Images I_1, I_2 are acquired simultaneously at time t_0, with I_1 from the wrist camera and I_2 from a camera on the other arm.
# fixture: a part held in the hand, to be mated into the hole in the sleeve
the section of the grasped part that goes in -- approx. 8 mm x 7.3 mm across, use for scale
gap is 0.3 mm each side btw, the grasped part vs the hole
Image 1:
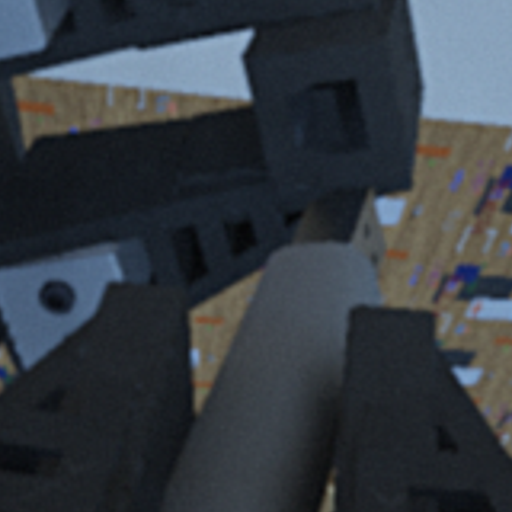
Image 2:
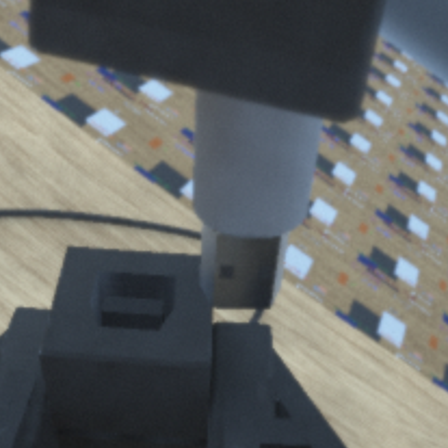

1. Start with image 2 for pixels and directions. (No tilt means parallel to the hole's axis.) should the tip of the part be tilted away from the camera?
no

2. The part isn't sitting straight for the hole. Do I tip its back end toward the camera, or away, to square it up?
Away

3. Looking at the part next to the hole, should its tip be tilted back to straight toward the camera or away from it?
Its tip should be tilted back toward the camera.

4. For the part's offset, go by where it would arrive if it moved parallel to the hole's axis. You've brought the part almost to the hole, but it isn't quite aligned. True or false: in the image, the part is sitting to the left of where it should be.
False

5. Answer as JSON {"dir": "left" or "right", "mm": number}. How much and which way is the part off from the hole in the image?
{"dir": "right", "mm": 11}
